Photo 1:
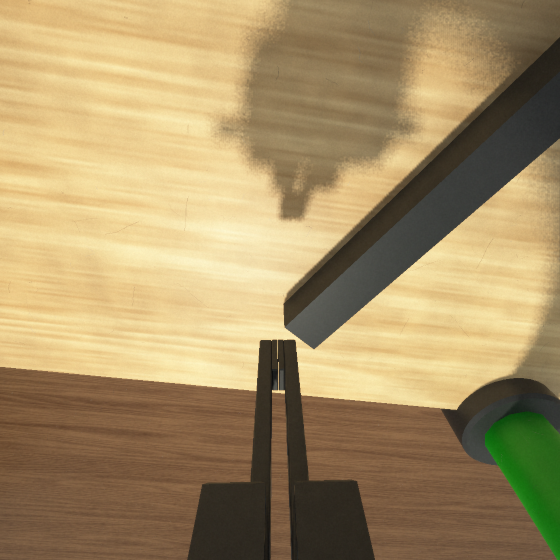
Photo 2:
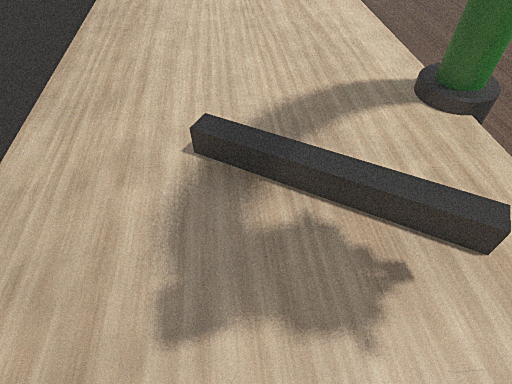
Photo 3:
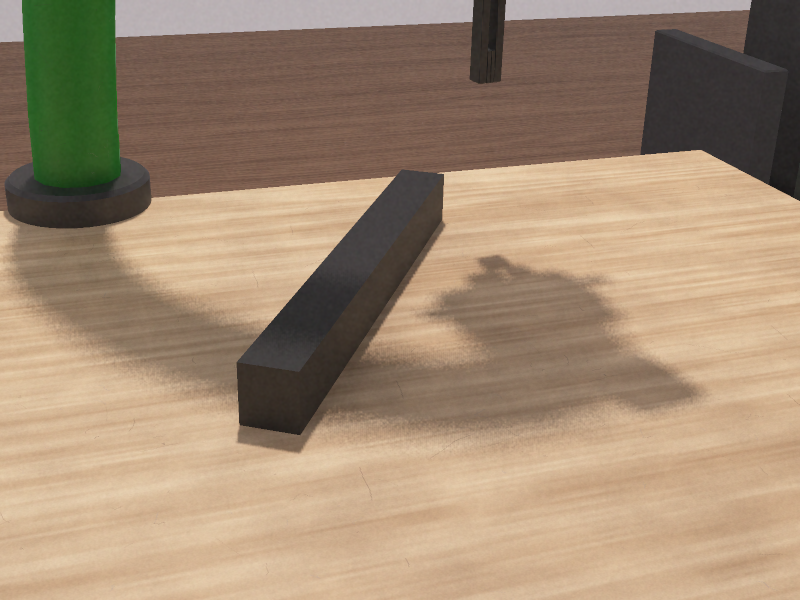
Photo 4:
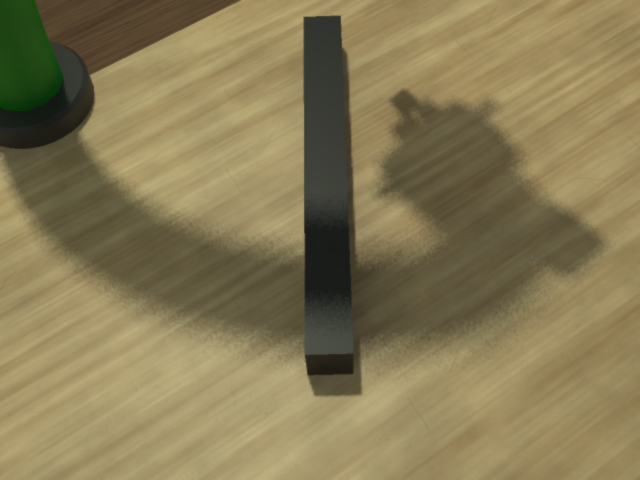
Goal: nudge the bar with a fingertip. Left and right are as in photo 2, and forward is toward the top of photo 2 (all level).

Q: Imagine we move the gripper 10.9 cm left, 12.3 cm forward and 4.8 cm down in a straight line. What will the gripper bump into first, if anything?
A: Nothing
